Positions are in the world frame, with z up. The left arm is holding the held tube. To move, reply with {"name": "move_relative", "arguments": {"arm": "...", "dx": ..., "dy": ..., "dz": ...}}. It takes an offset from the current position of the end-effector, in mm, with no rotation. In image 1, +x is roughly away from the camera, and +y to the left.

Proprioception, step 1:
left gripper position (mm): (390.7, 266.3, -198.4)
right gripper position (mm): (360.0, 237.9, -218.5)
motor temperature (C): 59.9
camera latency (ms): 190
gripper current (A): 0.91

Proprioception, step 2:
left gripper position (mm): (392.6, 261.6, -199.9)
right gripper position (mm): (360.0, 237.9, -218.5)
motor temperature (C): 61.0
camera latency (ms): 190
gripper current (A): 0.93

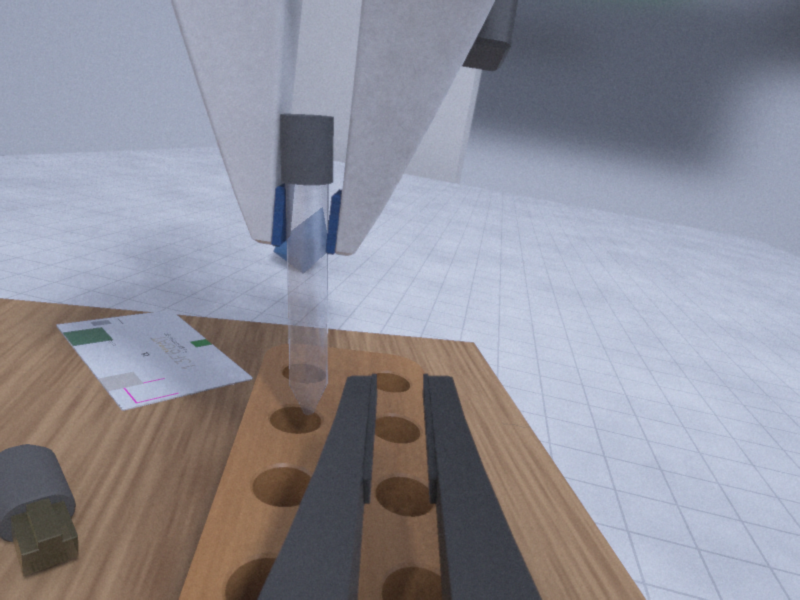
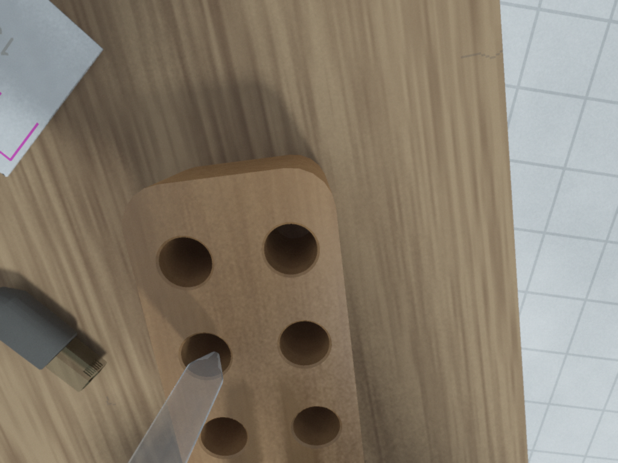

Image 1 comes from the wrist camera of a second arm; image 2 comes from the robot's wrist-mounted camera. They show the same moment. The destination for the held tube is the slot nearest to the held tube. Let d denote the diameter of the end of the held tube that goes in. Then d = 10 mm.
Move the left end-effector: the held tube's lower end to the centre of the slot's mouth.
{"name": "move_relative", "arguments": {"arm": "left", "dx": -0.9, "dy": 3.1, "dz": -1.6}}
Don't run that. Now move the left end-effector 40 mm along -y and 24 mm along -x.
{"name": "move_relative", "arguments": {"arm": "left", "dx": -24.0, "dy": -40.0, "dz": 0.0}}
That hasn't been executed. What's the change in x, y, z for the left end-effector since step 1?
(1.9, -4.7, -1.5)
